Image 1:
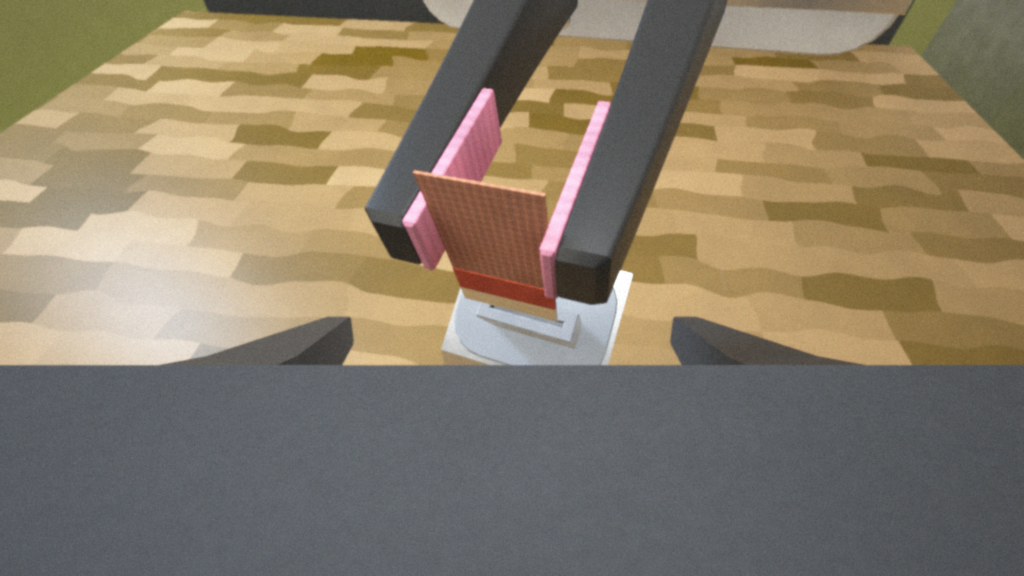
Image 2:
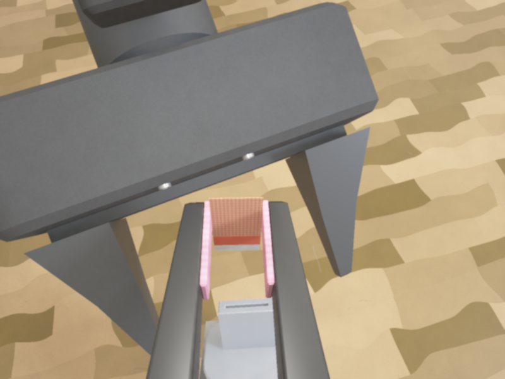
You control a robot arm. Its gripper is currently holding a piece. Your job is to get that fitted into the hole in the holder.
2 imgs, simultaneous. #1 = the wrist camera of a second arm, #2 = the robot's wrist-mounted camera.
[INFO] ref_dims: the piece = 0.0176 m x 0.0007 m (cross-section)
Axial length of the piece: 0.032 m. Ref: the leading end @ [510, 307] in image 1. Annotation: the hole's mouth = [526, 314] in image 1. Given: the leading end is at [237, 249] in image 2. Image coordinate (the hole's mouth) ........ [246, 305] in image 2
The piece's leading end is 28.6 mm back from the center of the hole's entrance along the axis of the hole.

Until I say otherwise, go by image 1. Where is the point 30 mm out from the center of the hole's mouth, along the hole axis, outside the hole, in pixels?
[502, 292]
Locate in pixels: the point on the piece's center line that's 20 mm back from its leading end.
[492, 240]
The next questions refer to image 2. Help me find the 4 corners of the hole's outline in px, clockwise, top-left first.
[225, 305], [267, 302], [268, 305], [225, 307]
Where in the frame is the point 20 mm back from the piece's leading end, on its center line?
[236, 219]
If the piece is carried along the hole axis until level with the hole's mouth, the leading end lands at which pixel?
[242, 301]
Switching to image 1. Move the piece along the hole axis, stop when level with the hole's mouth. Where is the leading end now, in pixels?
[531, 325]
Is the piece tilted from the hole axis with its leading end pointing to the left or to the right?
Left
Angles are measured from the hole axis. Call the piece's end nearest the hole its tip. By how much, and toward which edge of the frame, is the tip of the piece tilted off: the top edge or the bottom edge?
21° toward the bottom edge
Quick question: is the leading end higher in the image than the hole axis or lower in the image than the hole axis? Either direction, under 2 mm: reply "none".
Lower
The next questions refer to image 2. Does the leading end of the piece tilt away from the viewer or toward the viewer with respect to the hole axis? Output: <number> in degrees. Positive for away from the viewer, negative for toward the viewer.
20
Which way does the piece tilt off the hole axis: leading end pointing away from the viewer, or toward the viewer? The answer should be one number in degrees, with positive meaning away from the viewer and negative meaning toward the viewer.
20
